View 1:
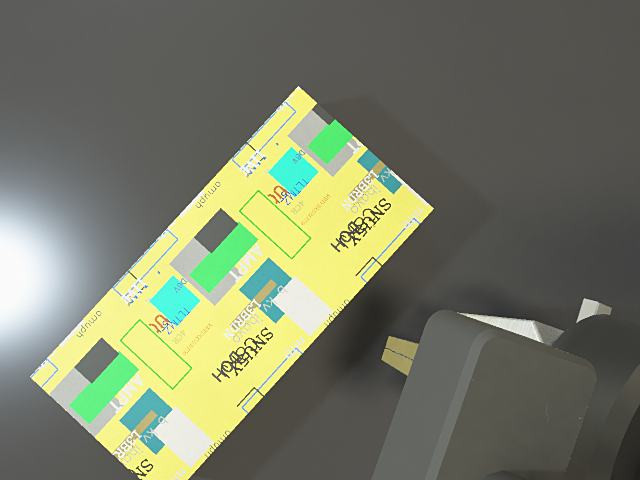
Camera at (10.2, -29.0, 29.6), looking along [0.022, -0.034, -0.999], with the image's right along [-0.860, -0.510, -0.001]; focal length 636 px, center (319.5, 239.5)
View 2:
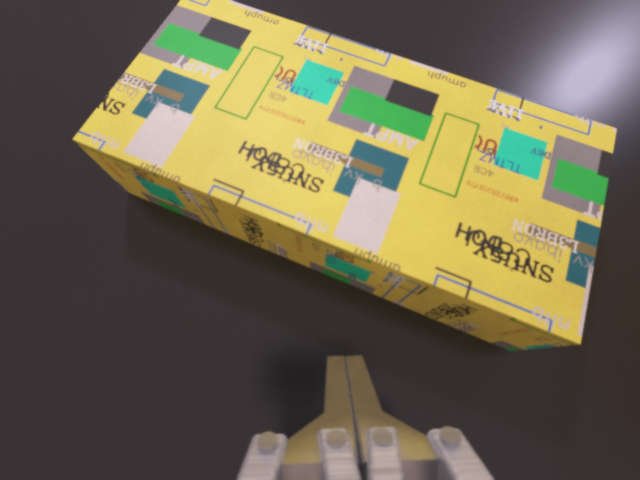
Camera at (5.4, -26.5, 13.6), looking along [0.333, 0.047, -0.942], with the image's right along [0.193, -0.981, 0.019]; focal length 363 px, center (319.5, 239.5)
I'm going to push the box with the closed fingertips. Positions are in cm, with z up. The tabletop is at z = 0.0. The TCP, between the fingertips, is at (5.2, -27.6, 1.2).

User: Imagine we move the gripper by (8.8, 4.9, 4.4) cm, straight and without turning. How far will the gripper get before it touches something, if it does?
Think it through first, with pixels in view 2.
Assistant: Path of the gripper's tip: (344, 383) to (242, 35)
Height above the table: 1.2 cm to 5.6 cm
After 3.6 cm, a finger hits the box at (330, 246).
Answer: About 3.6 cm

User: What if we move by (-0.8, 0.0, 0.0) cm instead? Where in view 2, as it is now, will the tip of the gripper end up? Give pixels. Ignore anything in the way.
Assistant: (339, 411)

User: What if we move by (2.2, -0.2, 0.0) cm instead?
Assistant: (361, 314)
